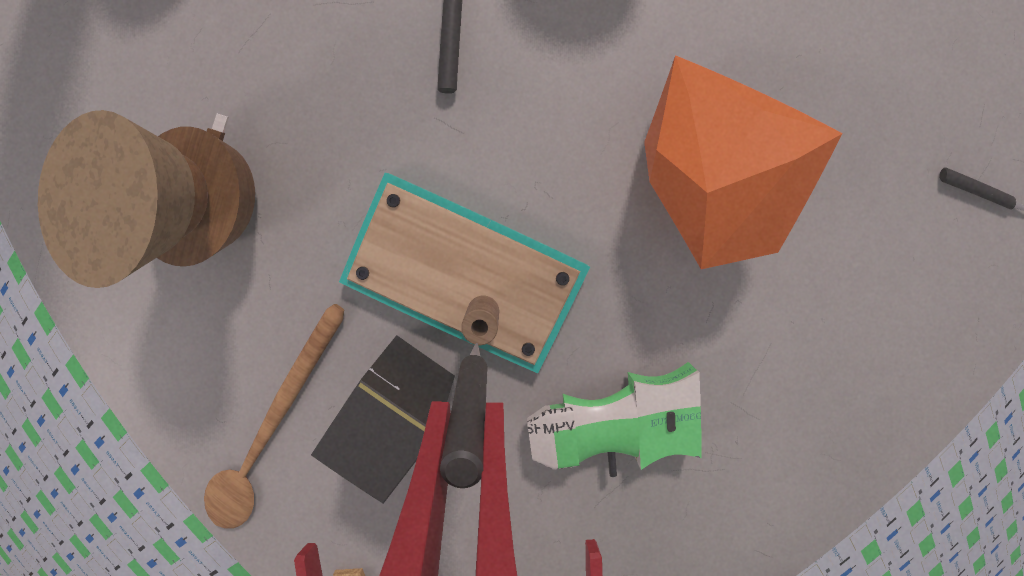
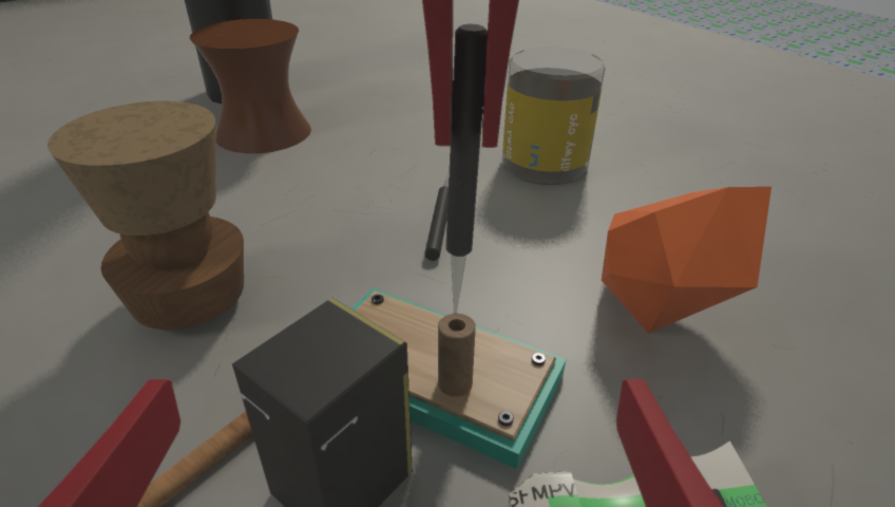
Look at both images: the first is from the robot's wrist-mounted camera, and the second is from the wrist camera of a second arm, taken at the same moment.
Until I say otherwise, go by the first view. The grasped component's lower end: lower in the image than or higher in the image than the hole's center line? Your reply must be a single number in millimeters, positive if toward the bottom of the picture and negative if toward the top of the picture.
3.8

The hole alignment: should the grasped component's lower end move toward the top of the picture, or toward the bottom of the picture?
Up

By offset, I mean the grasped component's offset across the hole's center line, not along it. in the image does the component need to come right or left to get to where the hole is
right

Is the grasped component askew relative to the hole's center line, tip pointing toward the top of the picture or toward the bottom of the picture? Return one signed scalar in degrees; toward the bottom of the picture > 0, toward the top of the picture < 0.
0
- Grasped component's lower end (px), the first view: (476, 344)
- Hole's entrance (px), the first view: (479, 327)
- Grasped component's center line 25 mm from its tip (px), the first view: (473, 366)
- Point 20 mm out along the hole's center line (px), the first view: (476, 342)
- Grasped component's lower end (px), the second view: (455, 313)
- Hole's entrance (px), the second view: (456, 325)
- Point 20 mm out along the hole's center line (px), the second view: (458, 279)
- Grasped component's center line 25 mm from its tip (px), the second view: (458, 252)
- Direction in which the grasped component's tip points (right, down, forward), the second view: [-0.03, 0.81, 0.59]
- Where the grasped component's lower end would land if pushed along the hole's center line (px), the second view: (454, 332)
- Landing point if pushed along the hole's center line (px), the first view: (477, 338)
